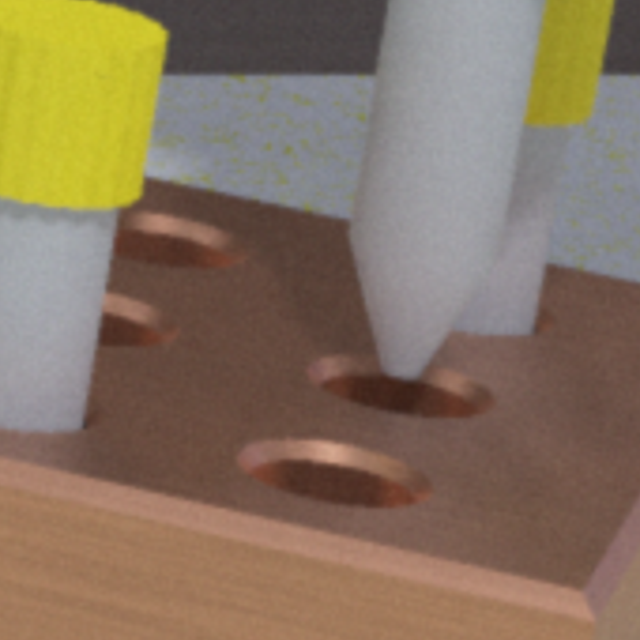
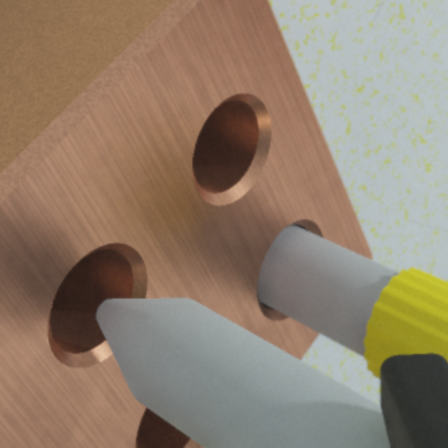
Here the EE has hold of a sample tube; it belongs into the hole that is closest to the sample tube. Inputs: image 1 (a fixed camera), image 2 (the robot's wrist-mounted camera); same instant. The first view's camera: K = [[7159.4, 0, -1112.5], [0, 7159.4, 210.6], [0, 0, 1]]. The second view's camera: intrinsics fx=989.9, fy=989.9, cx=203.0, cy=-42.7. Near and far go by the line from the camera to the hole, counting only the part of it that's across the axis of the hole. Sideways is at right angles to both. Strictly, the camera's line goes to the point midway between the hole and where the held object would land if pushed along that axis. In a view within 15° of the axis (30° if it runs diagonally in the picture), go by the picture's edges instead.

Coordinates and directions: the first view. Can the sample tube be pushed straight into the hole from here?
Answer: Yes. It's lined up and straight, so push it straight in.
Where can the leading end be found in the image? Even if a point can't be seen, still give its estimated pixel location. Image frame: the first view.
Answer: (400, 371)
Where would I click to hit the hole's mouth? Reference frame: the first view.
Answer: (401, 386)
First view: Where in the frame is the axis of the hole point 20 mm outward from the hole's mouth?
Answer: (444, 152)
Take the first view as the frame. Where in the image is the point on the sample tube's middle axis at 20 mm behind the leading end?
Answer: (442, 137)
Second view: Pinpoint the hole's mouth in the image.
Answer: (99, 305)
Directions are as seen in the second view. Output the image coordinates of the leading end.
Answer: (106, 311)
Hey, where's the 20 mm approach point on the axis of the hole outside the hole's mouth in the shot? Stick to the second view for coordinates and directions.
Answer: (220, 382)
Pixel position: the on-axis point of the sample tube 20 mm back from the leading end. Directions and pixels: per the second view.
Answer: (228, 389)
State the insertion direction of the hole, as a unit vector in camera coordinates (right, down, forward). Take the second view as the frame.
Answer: [-0.71, -0.16, 0.69]
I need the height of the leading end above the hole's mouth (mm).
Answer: 1.1
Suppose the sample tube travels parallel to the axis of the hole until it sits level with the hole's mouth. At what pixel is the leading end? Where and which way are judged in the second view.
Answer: (100, 307)
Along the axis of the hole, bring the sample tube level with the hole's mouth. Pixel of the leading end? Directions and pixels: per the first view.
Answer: (398, 385)
